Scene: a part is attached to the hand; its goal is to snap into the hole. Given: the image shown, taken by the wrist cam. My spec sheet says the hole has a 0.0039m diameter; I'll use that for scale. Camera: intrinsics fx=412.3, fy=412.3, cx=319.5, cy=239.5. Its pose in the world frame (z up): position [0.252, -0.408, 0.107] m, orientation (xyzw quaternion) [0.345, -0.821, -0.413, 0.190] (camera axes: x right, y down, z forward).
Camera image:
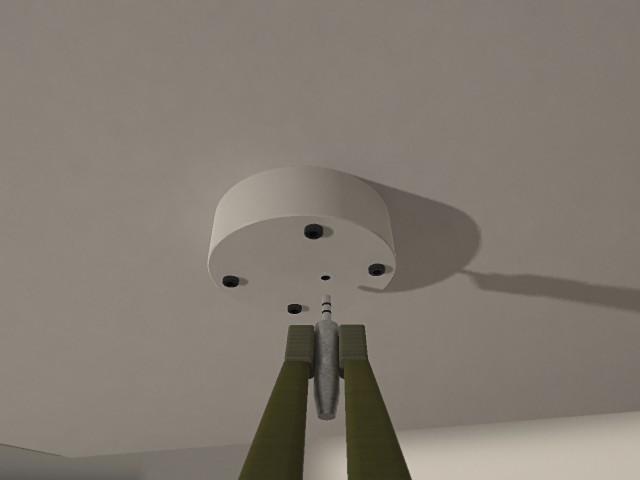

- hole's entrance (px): (325, 277)
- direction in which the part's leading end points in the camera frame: [0.01, -0.71, 0.70]
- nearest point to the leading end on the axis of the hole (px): (326, 294)
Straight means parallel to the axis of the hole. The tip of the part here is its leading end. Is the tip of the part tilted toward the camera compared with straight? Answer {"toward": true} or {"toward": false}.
{"toward": false}
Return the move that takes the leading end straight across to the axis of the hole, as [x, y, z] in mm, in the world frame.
[1.3, -1.1, 0.0]
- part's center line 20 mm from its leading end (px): (326, 340)
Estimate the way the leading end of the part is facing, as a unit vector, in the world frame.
[-0.14, 0.08, -0.99]
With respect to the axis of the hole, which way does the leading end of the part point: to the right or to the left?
right
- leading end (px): (326, 296)
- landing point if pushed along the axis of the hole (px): (326, 279)
